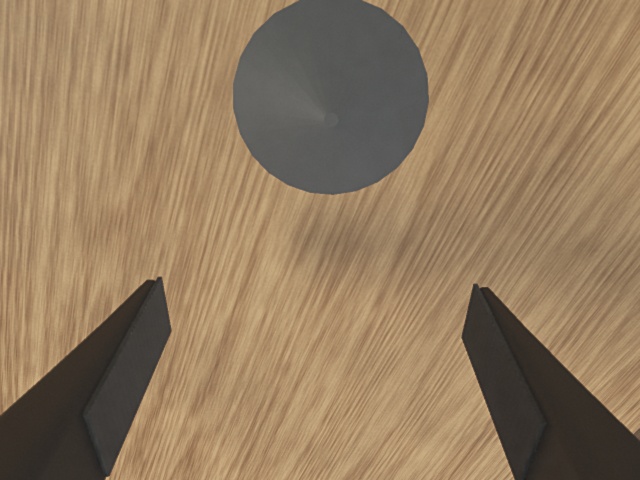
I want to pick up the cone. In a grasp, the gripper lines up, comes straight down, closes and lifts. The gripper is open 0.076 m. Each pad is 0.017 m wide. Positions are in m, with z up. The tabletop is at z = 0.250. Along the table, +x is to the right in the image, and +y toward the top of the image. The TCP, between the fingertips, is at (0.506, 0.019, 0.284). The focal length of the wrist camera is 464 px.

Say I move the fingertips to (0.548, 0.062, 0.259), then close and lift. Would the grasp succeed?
No.

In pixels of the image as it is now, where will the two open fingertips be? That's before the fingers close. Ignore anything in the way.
(334, 110) and (632, 117)

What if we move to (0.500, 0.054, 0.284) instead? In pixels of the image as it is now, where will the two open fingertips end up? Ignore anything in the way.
(116, 175) and (468, 183)

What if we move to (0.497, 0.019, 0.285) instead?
(131, 306) and (433, 313)
